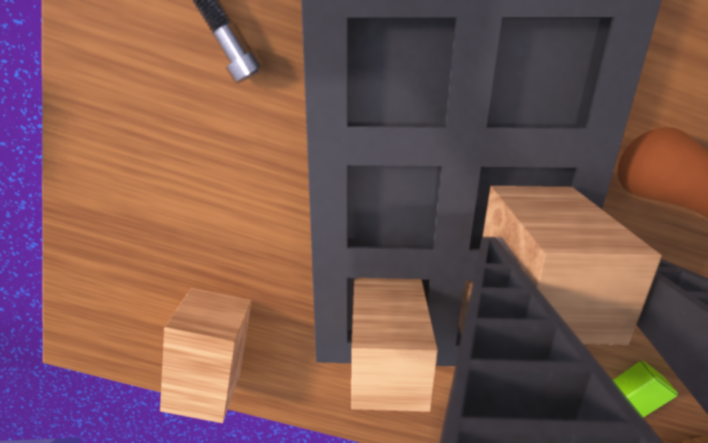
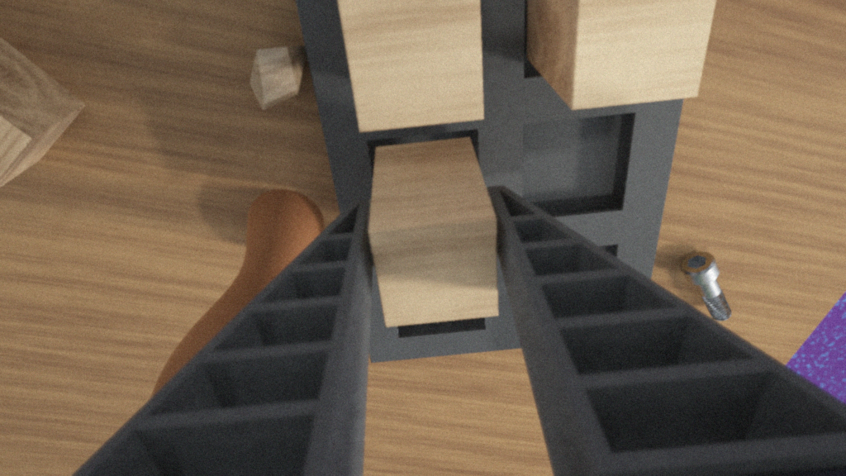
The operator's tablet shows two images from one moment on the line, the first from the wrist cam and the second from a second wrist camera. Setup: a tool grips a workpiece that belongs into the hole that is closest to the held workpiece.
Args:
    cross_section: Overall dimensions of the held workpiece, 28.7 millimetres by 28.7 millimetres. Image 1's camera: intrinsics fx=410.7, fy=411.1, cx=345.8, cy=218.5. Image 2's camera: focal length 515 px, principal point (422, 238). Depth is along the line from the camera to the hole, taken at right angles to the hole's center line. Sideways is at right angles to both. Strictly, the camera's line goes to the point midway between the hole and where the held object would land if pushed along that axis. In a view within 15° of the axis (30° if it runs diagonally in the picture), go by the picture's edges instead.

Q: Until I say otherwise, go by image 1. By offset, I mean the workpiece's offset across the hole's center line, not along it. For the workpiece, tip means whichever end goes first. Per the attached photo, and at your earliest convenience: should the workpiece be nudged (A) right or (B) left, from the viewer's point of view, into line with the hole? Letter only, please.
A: A
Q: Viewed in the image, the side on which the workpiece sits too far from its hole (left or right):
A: Left
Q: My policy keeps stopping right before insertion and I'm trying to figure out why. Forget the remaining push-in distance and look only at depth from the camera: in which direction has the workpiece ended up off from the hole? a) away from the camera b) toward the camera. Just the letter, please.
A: a
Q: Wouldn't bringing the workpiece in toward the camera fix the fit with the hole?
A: Yes
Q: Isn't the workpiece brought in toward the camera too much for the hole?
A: No
